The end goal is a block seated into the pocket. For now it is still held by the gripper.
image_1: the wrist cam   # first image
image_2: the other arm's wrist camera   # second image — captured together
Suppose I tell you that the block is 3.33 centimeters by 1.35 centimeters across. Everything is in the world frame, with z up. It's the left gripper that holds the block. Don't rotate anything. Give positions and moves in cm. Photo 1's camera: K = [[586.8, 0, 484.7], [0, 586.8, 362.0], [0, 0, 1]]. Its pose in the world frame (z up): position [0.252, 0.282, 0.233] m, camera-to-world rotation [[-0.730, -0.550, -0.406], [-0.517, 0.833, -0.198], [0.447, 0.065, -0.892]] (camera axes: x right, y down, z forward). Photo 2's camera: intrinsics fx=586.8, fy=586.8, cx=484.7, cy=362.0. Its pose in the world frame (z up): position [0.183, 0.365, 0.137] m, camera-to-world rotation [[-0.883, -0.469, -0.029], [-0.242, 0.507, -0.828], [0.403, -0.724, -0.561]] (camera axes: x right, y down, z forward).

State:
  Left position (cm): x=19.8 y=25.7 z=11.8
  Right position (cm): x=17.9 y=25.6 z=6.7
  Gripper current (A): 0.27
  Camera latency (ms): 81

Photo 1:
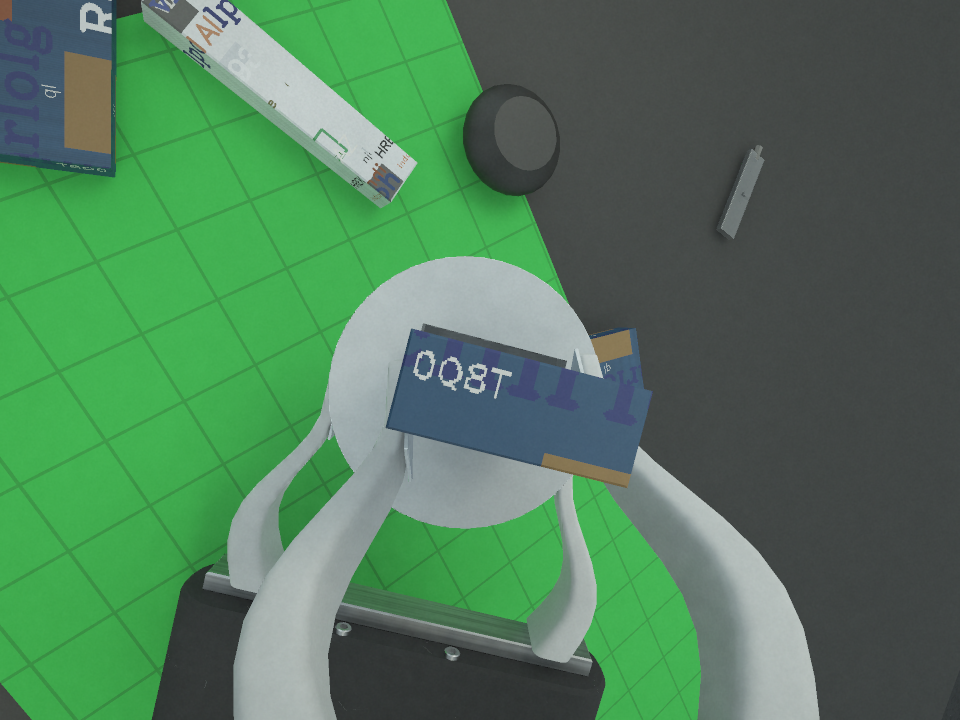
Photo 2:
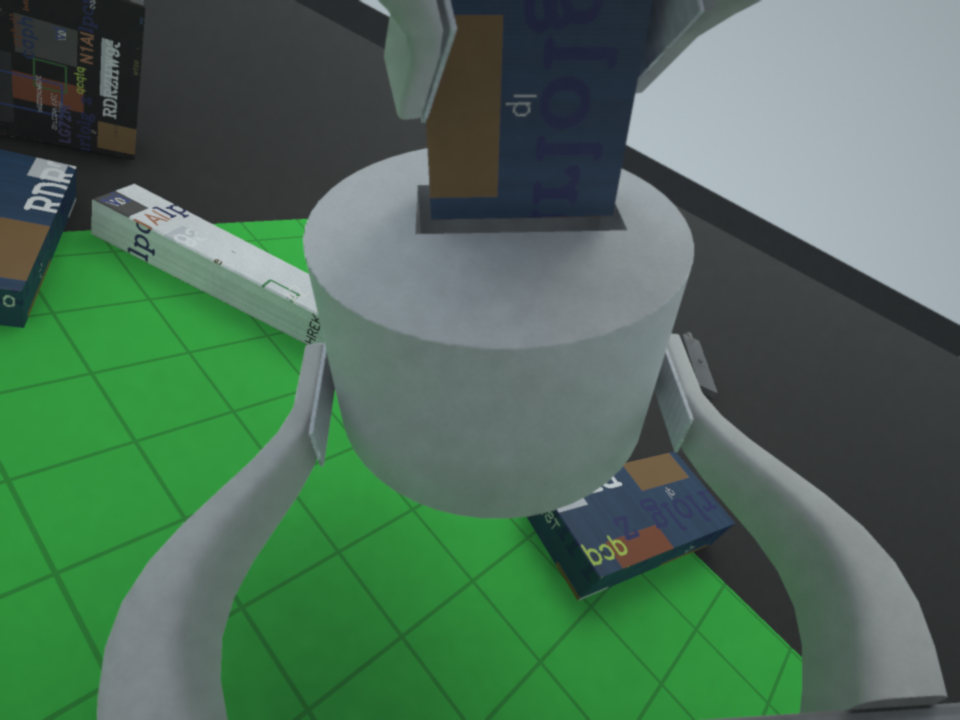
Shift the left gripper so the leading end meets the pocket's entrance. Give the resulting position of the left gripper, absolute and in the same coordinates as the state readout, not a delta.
x=19.8 y=25.7 z=11.7
